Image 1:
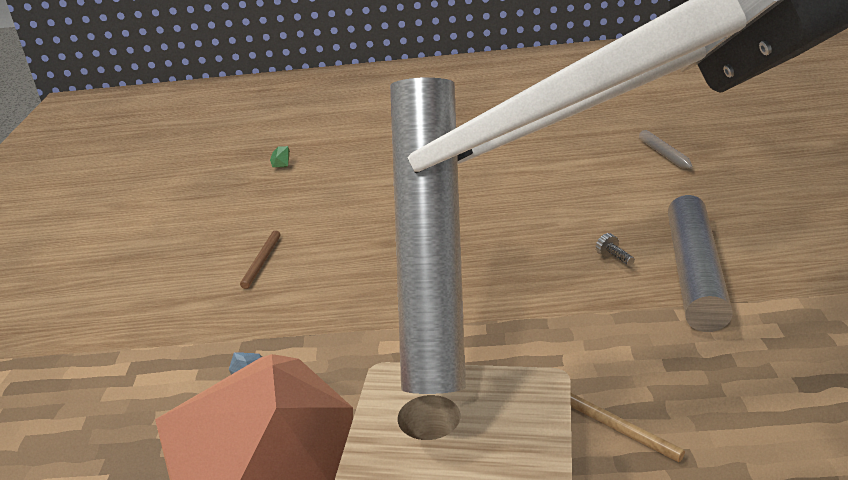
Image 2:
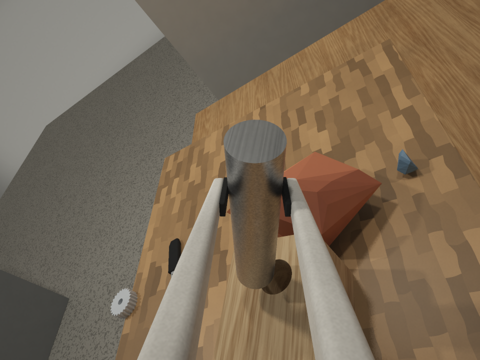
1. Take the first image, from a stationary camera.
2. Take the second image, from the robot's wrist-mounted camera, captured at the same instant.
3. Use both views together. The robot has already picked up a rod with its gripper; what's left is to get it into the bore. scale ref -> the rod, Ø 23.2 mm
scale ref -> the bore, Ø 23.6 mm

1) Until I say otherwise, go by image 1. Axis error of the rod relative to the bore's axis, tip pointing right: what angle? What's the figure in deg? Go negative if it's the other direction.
-4
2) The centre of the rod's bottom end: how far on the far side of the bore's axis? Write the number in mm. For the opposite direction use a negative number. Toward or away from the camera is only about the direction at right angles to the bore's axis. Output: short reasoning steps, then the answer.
Image 1: tip at x=433, y=387, bore at x=428, y=416
Image 2: tip at x=255, y=270, bore at x=275, y=276
Let g be the gap along the axis, d the offset away from image 1's camera, and s the offset to the right in image 1
s ≈ 2.7 mm
In image 1 it looks 9.8 mm out along the axis: 0.72 g + 0.69 d = 9.8
In image 2 it looks 11.6 mm out along the axis: 0.62 g - 0.52 d - 0.59 s = 11.6
Solving: g = 17.7 mm, d = -4.3 mm
Final answer: -4.3
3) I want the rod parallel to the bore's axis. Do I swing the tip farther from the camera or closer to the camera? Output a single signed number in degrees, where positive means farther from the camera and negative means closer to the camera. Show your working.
If it were straight, the rod would be seen about 48° from end-on
It's seen about 80° from end-on
Its rear end leans 80 - 48 = 32° farther from the camera, so its tip points closer to the camera
Final answer: 32
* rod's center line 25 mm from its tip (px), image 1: x=430, y=317
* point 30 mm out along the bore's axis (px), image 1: x=422, y=354
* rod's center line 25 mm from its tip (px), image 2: x=255, y=250
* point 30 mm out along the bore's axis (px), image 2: x=250, y=256
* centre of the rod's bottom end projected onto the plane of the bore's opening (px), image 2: x=269, y=282
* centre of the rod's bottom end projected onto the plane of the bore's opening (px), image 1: x=436, y=424
